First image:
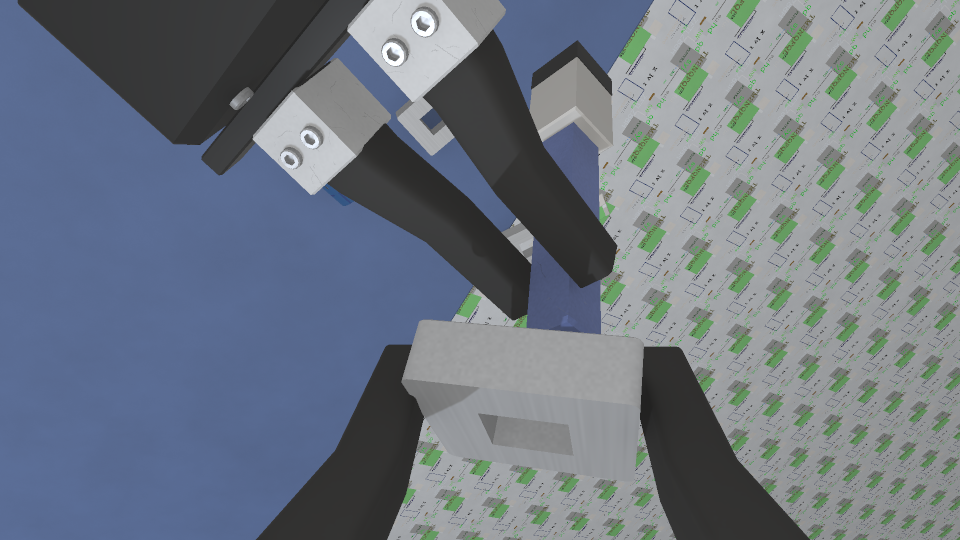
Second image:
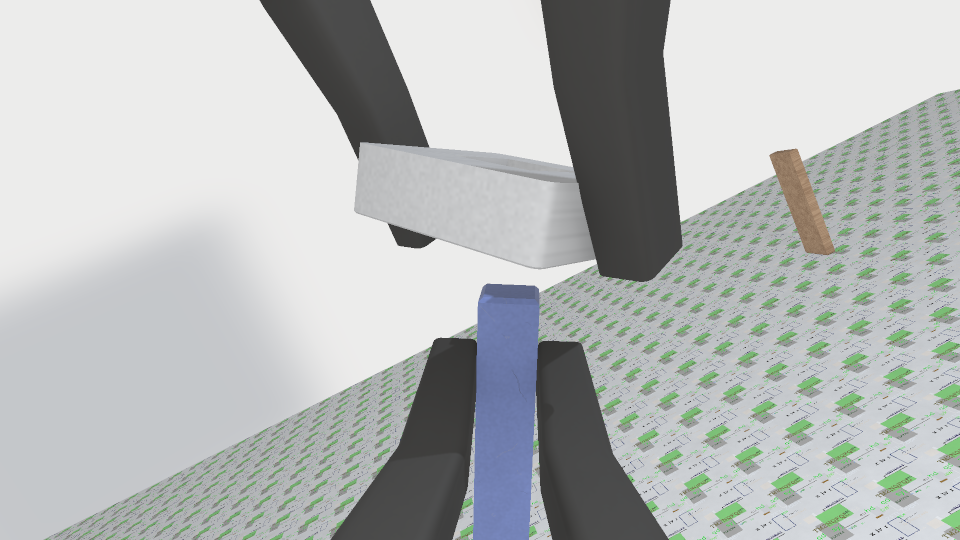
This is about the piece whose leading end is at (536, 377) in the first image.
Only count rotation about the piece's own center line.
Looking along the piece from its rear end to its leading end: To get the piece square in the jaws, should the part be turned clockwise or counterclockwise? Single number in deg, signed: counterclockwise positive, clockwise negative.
-6
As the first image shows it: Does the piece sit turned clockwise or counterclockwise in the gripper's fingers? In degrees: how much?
6 degrees counterclockwise
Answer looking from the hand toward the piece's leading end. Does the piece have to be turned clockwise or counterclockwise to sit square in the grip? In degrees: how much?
6 degrees clockwise
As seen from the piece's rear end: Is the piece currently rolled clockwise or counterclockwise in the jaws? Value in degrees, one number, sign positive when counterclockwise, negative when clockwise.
6
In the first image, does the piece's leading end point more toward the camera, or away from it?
away
